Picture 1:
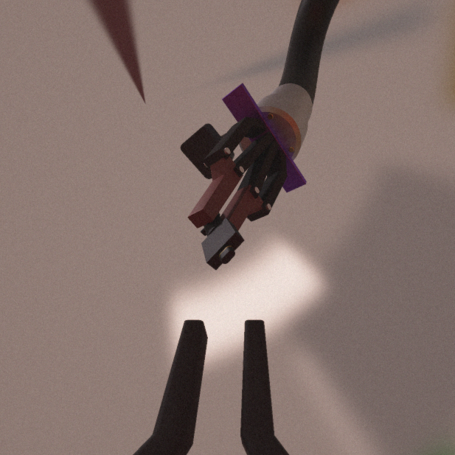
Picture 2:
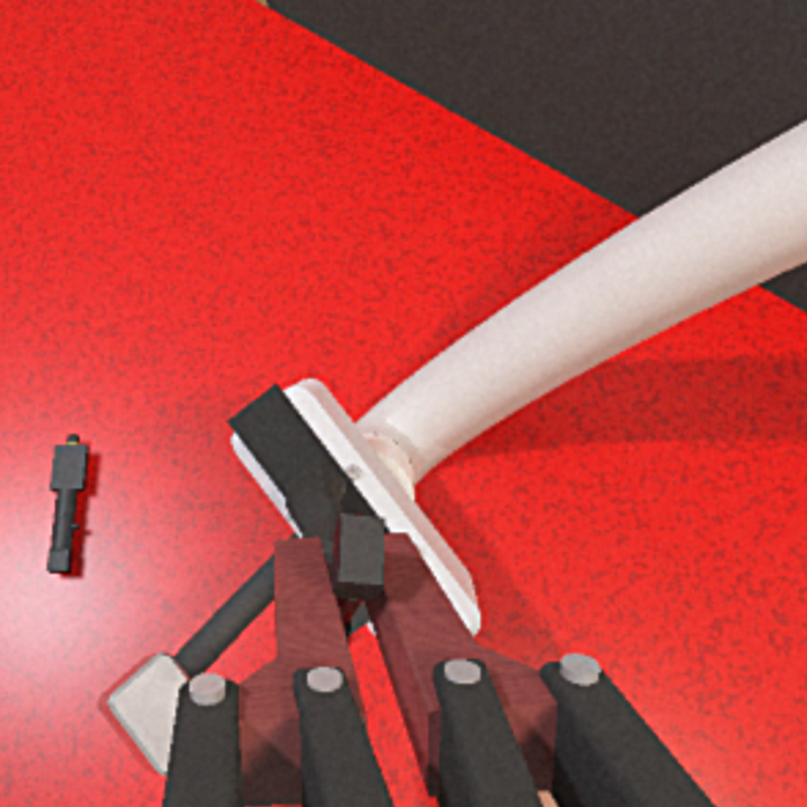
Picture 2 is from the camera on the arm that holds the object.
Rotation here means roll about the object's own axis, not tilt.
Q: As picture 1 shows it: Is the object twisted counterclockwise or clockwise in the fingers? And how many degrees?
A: counterclockwise, 8 degrees
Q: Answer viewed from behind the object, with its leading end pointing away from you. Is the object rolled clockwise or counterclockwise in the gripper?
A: clockwise
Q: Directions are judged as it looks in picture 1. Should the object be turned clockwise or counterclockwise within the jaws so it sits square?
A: clockwise
